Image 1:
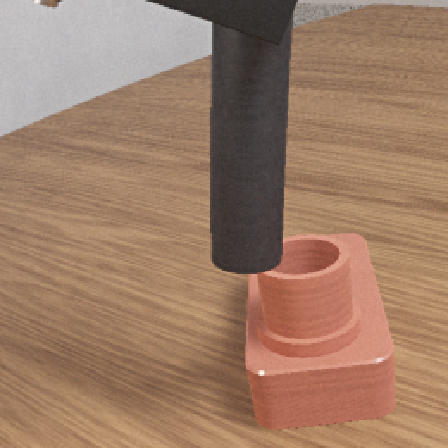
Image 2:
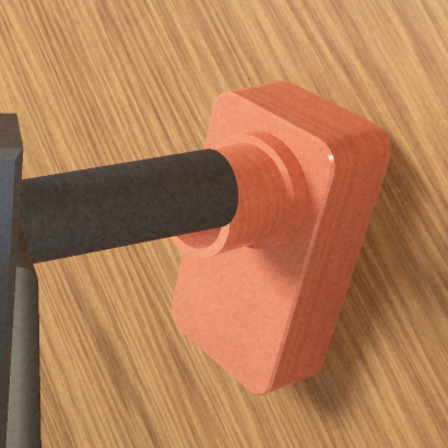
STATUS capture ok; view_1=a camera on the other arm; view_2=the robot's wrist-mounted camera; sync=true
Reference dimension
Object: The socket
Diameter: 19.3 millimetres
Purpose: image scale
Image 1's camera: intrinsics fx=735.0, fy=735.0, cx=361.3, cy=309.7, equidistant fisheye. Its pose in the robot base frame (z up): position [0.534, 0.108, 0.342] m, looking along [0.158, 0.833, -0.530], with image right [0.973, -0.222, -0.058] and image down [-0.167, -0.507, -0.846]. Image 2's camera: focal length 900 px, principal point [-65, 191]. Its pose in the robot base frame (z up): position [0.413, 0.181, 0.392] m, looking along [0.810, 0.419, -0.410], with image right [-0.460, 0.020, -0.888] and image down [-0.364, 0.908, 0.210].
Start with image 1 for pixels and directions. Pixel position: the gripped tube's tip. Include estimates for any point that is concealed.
[246, 257]
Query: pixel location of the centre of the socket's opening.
[301, 255]
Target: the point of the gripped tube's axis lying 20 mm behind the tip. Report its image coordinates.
[247, 175]
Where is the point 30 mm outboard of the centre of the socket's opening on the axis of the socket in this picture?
[289, 142]
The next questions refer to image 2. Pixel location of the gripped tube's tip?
[213, 188]
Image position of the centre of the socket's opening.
[191, 207]
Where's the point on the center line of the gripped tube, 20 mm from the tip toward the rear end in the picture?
[127, 203]
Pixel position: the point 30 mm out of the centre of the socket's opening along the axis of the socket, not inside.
[83, 238]
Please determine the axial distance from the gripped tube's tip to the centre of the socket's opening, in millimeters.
8.3
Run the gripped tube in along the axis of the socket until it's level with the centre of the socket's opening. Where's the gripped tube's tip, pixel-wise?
[243, 179]
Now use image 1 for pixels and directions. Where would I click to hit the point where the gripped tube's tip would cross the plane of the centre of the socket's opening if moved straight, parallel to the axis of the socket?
[251, 288]
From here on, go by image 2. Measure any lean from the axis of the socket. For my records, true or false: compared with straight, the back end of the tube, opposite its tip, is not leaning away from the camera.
False
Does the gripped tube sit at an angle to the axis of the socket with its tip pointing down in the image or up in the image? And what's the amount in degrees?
4° down
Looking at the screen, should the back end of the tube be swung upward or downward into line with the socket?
downward
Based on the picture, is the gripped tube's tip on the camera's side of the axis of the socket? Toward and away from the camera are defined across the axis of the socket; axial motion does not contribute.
Yes
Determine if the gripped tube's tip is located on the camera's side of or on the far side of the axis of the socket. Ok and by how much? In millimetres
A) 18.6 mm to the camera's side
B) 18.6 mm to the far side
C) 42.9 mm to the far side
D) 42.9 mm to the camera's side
A
